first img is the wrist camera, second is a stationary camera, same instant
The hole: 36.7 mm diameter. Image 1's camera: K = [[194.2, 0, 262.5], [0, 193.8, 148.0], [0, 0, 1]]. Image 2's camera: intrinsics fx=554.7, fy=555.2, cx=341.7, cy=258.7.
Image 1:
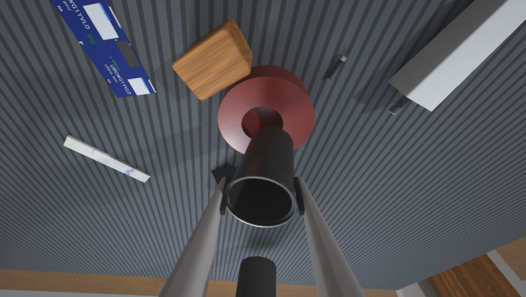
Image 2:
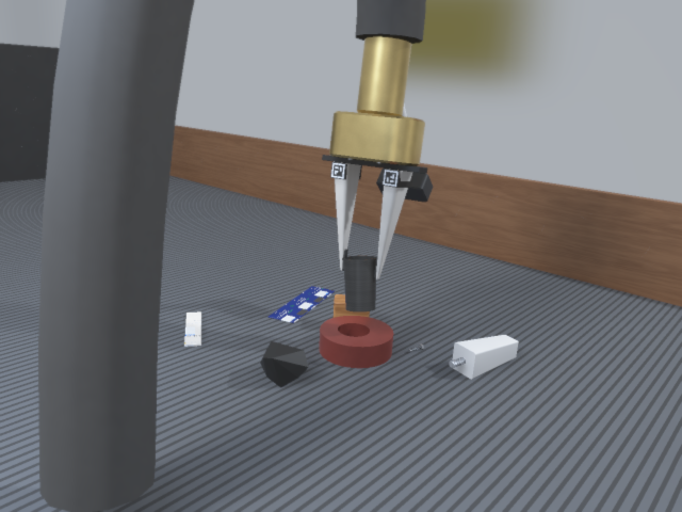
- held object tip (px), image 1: (271, 145)
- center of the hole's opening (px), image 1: (262, 125)
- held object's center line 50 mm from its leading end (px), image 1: (261, 194)
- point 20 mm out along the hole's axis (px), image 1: (262, 139)
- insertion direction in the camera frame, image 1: [0.00, -0.66, 0.75]
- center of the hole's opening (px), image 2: (353, 329)
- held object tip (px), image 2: (360, 308)
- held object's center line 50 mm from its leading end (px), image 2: (360, 264)
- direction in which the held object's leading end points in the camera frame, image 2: [0.02, 0.99, 0.12]
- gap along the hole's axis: 27.6 mm
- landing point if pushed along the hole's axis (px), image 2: (359, 331)
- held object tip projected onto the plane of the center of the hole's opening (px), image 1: (270, 125)
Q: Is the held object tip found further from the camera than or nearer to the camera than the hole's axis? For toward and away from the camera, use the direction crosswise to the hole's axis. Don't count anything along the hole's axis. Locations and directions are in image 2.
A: nearer
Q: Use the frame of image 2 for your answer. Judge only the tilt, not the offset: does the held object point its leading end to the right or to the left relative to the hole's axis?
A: right
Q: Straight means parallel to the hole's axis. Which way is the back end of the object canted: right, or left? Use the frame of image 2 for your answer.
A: It's canted left.
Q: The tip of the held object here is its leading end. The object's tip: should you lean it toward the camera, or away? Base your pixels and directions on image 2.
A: away
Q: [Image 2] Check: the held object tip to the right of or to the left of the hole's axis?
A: right
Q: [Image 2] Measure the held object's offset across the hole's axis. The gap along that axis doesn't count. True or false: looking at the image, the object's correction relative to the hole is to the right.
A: False
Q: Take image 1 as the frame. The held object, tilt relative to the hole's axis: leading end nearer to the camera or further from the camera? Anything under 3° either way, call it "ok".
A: further
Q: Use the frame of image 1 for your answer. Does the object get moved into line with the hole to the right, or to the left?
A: left
